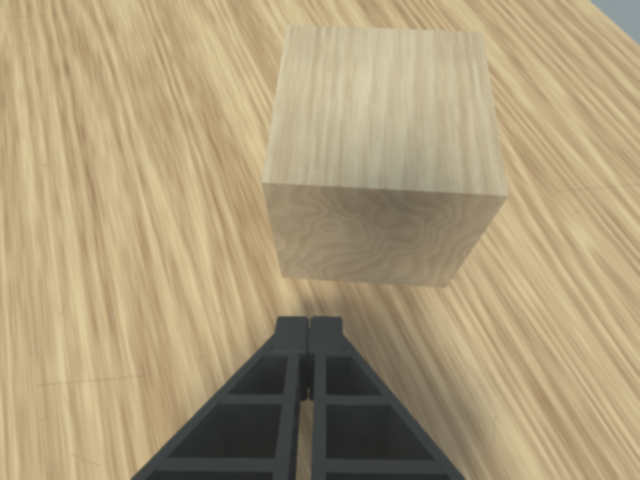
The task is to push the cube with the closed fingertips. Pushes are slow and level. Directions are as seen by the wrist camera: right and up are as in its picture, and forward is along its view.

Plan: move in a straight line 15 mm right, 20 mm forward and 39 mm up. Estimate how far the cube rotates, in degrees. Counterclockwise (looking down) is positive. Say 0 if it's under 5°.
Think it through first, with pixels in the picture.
The push goes from (309, 339) to (354, 217).
In the picture, it goes mostly up.
The center of mass is at (372, 166). Projected to the push's height, it's at (370, 183).
The push's line passes through the center of mass.
Pushing up, through the center of mass, slides it with almost no turn.
Answer: 0

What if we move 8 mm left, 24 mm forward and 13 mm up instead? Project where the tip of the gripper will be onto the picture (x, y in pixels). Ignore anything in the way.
(290, 287)

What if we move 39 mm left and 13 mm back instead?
(166, 351)

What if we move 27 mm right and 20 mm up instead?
(397, 276)

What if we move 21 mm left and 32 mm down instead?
(243, 442)

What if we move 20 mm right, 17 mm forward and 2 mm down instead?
(367, 334)
